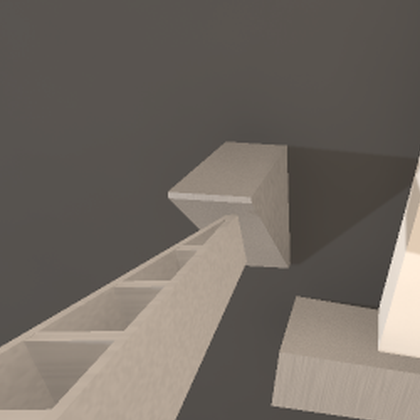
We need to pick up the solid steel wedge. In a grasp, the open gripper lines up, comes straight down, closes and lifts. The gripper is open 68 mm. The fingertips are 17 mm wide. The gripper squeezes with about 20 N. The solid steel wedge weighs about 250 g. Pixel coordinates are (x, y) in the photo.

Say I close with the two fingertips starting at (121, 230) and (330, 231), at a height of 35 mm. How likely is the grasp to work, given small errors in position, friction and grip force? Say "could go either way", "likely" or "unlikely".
could go either way
